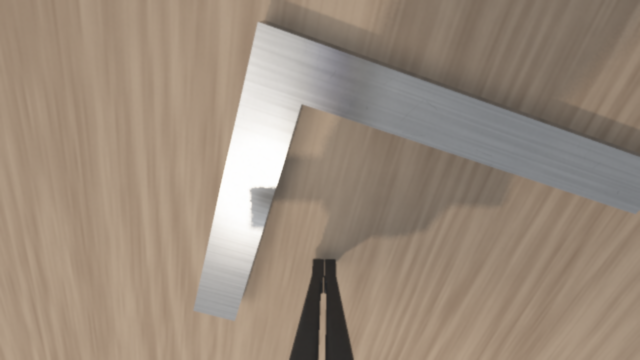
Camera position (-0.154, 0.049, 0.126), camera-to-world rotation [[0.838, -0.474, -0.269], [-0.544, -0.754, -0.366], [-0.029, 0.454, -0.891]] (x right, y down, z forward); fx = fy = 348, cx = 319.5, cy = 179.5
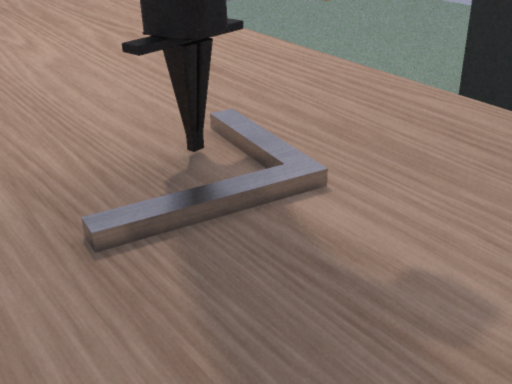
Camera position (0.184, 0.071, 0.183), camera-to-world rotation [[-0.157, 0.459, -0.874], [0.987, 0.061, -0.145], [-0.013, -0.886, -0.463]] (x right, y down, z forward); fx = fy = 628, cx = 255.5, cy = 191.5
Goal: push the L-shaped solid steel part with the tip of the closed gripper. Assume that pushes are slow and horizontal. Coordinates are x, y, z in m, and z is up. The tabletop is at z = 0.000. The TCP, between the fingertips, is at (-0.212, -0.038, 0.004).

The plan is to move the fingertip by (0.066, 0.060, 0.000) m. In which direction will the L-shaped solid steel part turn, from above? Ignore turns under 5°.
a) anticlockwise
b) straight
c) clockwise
b

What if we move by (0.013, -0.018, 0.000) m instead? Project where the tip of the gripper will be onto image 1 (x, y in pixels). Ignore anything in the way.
(368, 279)
